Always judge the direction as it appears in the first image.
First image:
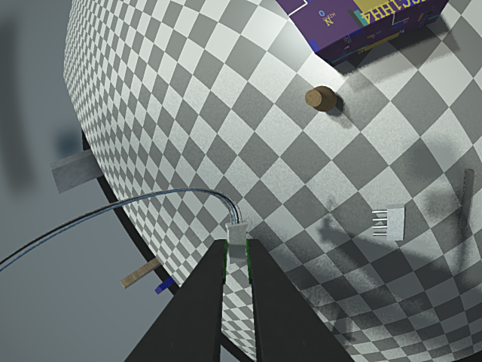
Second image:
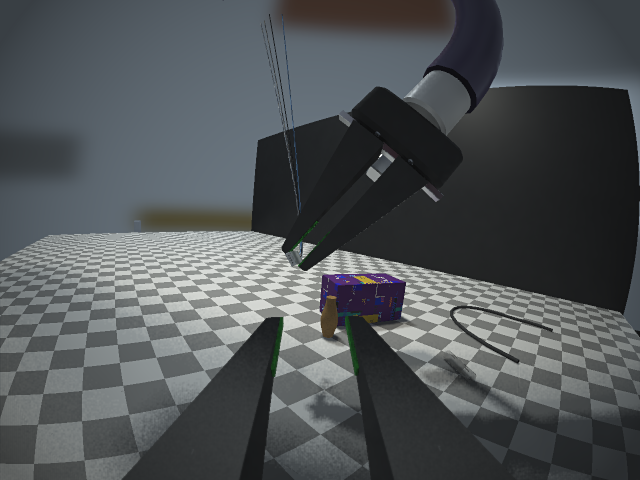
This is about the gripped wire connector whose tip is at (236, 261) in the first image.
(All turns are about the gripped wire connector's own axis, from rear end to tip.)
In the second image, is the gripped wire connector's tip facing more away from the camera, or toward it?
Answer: toward
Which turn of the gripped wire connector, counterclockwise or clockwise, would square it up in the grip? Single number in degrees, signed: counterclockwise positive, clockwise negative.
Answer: -18
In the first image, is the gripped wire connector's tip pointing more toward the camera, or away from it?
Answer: away
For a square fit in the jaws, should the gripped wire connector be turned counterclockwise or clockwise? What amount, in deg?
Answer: 18° clockwise
